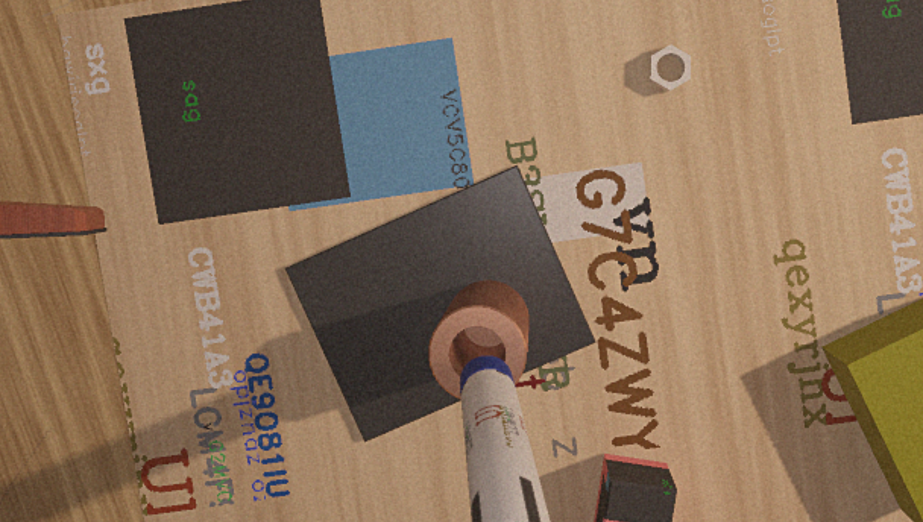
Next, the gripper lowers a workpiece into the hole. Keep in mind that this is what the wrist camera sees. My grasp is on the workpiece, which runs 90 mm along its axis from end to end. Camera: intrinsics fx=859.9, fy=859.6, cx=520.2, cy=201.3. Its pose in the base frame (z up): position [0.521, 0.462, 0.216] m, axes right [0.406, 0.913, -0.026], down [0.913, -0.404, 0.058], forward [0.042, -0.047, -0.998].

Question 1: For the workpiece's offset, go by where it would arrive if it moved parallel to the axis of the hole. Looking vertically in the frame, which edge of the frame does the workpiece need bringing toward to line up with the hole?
The top edge
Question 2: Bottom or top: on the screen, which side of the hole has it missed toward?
bottom
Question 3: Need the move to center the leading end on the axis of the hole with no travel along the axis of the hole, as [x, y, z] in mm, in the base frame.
[-4.0, -0.6, 0.0]
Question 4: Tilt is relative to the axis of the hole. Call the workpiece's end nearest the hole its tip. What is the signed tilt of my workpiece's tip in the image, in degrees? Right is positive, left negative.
-7°
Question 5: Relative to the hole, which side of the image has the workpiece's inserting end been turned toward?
Left
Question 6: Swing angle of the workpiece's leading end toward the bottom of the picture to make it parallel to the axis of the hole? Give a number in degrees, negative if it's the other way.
6
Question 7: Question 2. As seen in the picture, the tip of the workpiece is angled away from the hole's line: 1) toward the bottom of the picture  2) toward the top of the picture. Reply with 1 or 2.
2
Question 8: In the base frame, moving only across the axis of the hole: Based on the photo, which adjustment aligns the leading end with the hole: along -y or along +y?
-y
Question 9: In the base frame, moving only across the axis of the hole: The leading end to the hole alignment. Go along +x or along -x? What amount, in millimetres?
-x, 4.0 mm
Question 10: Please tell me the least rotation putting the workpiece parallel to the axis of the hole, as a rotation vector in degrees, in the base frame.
[4, -8, 0]
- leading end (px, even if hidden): [485, 379]
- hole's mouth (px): [477, 354]
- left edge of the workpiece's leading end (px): [464, 380]
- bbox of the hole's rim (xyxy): [448, 326, 505, 382]
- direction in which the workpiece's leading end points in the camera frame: [-0.10, -0.15, 0.98]
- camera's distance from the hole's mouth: 18.3 cm
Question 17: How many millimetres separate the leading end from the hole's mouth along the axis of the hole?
Hard to tell when looking along the axis: roughly 0 to 19 mm. A side view would settle it.
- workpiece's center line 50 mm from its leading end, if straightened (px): [462, 470]
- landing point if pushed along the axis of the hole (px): [488, 370]
